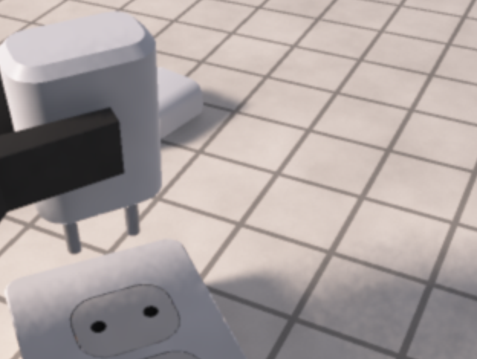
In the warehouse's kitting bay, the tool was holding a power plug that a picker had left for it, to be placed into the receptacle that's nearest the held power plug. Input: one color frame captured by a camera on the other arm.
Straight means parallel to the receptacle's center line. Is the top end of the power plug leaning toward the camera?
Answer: Yes
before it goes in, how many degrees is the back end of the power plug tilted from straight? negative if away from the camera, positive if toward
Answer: +4°
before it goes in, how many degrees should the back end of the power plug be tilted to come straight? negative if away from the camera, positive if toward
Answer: -4°
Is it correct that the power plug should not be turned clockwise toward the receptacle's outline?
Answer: No
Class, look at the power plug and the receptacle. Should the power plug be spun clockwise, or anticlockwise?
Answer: clockwise
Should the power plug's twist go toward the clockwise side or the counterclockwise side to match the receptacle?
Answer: clockwise
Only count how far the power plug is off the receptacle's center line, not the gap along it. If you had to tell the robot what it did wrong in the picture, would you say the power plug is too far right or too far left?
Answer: I'd say it's too far left.
